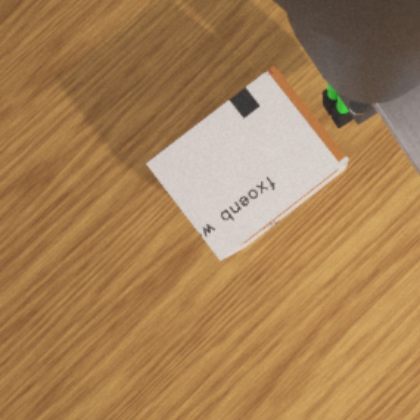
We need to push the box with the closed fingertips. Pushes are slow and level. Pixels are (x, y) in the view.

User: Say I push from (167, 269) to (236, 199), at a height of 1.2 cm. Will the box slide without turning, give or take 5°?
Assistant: Yes.
